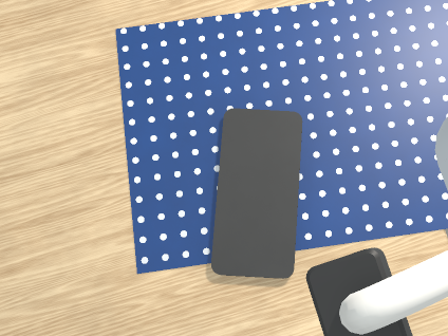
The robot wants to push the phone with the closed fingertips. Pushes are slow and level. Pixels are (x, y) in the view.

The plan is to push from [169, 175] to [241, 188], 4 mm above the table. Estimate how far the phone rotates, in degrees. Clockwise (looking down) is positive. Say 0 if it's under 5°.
0
